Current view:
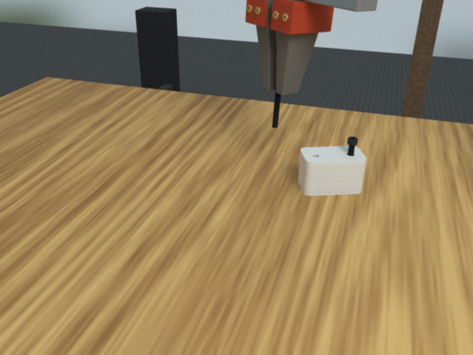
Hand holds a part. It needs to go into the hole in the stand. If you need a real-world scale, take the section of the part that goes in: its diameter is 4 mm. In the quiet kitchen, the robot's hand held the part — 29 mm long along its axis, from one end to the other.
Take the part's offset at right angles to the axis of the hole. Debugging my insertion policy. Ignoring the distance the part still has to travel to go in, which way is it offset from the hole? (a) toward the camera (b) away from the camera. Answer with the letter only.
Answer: b
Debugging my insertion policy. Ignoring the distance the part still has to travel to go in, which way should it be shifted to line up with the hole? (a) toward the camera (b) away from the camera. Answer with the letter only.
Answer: a
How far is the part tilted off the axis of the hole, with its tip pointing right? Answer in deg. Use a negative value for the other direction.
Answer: -2.5
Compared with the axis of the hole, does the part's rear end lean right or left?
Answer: right
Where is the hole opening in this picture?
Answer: x=315, y=155
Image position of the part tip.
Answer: x=274, y=127
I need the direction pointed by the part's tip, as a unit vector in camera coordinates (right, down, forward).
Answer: [-0.06, 0.89, 0.45]
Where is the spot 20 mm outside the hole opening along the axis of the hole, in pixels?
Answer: x=318, y=126
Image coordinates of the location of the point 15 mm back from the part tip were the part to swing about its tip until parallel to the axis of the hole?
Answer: x=275, y=105
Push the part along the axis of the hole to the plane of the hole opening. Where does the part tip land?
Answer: x=273, y=144
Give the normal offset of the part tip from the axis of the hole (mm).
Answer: 29.6 mm
